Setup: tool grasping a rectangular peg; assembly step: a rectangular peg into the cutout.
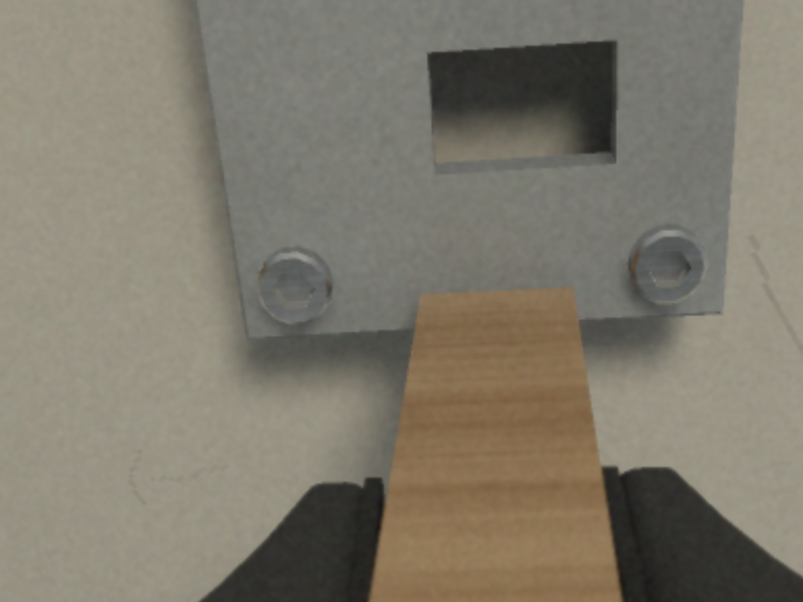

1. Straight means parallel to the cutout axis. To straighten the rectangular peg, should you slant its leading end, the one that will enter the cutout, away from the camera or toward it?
toward
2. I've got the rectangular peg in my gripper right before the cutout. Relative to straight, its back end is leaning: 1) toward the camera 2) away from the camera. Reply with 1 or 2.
1
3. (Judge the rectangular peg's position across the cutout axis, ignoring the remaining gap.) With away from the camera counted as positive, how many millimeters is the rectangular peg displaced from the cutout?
19.1 mm
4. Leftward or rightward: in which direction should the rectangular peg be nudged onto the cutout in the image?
Rightward
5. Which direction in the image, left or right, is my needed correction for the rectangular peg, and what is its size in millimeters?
Right, 4.4 mm
